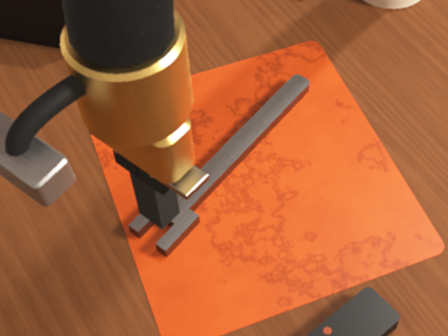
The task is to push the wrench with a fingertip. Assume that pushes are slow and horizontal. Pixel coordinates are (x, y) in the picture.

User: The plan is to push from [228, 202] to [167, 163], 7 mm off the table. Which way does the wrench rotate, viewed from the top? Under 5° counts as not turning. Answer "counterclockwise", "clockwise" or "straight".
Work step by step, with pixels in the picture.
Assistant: In the picture, it goes mostly left.
The center of mass is at [224, 162].
The push's line passes below the center of mass.
Pushing left, below the center of mass, turns it clockwise.
Answer: clockwise
